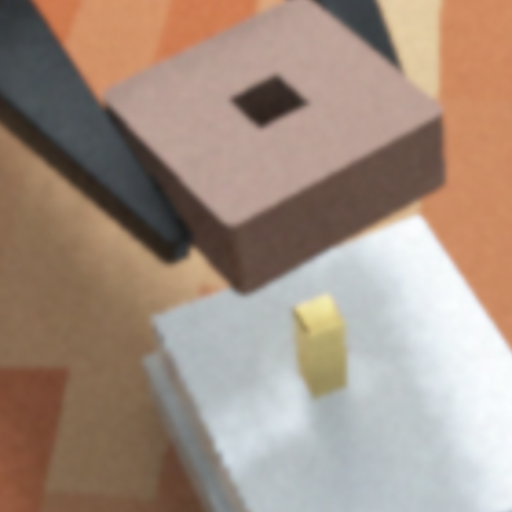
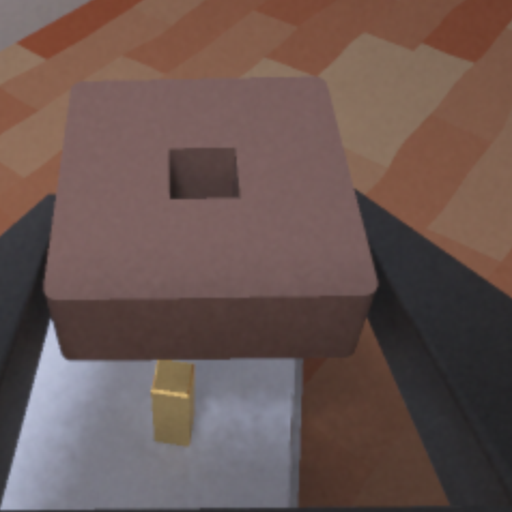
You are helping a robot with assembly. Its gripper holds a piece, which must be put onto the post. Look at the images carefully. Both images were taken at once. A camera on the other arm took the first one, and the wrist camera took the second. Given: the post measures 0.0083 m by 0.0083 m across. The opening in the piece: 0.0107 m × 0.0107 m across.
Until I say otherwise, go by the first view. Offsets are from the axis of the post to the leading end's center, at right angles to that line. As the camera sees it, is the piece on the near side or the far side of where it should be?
the near side

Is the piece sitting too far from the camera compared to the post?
No

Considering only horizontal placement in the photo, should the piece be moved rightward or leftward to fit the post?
It should be moved rightward.

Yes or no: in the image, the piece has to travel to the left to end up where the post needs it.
No
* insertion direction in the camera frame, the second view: [0.03, 0.75, 0.66]

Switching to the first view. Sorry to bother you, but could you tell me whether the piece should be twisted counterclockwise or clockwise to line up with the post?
Clockwise

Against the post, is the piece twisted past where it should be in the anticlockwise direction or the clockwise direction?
anticlockwise
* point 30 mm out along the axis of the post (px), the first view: [311, 217]
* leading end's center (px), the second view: [201, 239]
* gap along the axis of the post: 45.7 mm
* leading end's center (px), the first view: [279, 172]
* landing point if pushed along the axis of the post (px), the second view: [200, 379]
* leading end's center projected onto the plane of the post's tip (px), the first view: [293, 324]
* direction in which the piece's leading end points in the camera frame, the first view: [0.14, 0.69, 0.71]
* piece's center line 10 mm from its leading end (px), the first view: [273, 132]
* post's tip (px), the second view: [173, 376]
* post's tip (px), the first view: [318, 313]
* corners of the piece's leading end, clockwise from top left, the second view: [82, 149], [312, 144], [358, 358], [58, 362]
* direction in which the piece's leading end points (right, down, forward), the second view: [0.03, 0.70, 0.71]

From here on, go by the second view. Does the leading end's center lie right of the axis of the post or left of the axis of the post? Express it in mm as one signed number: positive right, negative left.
5.9
